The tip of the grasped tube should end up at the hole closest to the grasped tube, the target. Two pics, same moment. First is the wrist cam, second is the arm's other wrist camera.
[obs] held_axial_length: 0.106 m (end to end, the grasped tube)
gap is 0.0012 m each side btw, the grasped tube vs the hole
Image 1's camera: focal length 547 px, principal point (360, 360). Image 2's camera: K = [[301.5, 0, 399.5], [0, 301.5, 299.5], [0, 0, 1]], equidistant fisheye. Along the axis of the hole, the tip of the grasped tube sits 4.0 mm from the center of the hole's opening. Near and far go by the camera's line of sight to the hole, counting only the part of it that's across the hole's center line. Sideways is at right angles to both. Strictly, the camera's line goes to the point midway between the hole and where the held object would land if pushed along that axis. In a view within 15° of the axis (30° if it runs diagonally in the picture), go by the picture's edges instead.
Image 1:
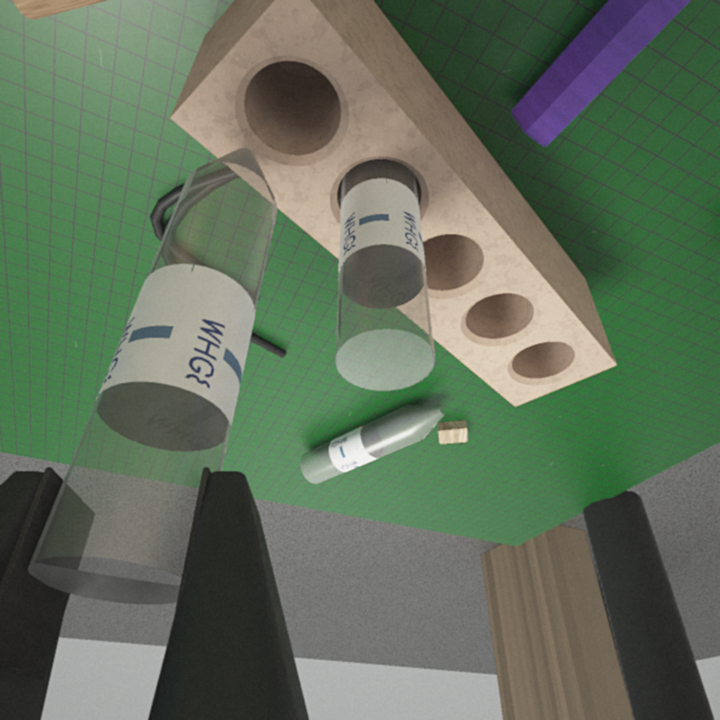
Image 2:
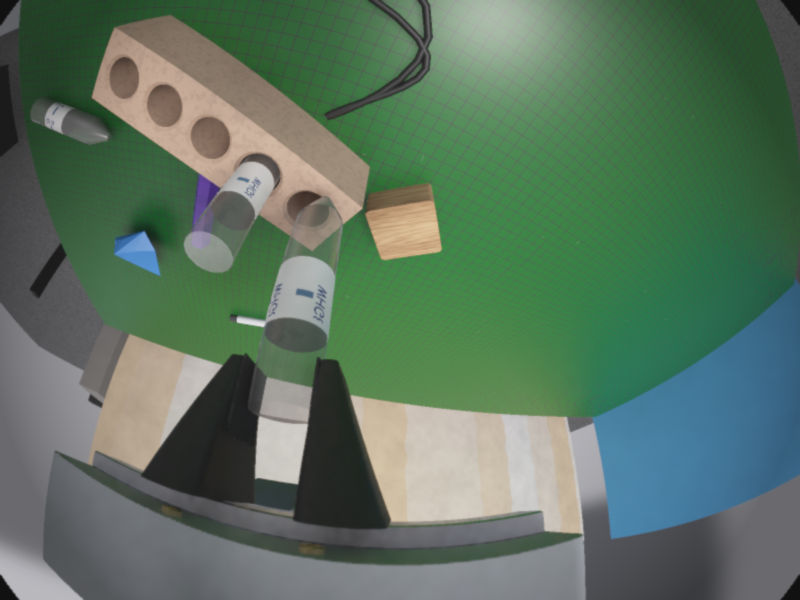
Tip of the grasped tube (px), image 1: (244, 157)
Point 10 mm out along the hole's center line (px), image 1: (289, 136)
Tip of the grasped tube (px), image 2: (325, 200)
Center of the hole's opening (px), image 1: (292, 115)
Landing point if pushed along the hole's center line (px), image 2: (327, 196)

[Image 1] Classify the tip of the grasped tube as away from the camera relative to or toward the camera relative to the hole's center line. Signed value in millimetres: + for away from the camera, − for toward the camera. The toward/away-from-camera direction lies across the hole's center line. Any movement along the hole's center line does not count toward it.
12.5

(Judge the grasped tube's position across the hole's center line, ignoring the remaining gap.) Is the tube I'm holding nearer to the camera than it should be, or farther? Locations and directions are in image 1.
It's farther than it should be.
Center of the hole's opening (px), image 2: (307, 211)

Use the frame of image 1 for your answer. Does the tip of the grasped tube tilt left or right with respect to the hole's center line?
Right

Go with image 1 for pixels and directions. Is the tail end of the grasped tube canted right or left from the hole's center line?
Left
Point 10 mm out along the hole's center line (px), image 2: (302, 222)
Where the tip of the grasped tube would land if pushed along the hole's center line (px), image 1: (246, 149)
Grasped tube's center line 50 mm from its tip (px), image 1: (202, 295)
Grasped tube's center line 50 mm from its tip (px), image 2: (308, 271)
